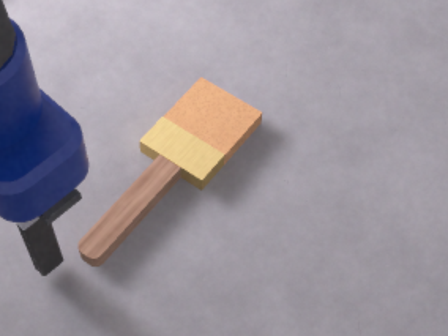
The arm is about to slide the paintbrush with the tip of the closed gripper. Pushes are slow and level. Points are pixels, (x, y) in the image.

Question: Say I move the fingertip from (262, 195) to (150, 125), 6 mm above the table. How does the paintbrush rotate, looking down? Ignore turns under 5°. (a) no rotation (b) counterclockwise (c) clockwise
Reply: b
